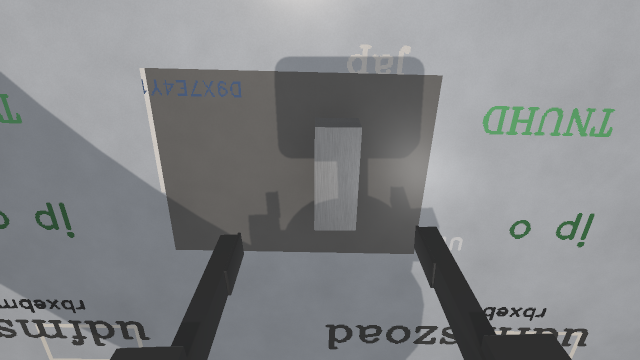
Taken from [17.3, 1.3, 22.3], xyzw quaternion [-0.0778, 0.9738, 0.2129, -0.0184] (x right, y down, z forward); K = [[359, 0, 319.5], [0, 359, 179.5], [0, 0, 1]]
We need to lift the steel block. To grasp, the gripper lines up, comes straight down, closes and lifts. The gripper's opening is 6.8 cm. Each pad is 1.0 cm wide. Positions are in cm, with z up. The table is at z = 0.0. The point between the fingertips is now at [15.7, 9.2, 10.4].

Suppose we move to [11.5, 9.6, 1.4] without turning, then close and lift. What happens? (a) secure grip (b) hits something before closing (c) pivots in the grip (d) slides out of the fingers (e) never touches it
b
